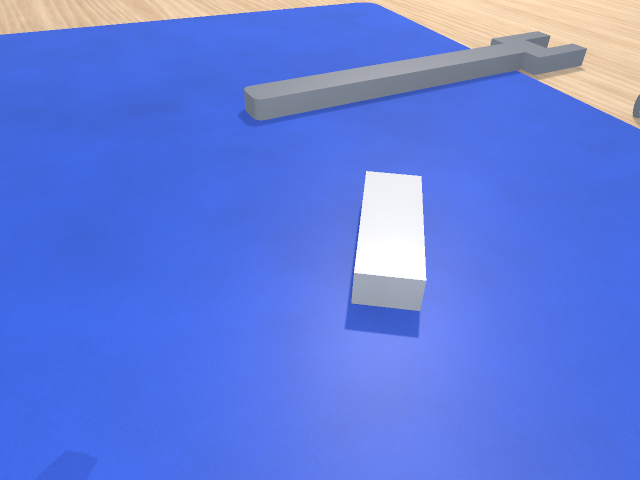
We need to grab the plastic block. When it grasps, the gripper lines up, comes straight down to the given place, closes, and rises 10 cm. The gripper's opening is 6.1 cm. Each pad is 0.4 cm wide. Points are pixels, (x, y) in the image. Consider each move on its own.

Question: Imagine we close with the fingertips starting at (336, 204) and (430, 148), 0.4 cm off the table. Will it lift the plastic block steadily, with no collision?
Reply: No.

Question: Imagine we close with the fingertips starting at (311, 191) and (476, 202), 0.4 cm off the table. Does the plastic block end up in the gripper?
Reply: Yes

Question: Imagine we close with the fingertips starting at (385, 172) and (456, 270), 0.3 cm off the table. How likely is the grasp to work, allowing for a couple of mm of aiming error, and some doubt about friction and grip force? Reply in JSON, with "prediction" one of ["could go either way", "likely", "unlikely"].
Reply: {"prediction": "unlikely"}
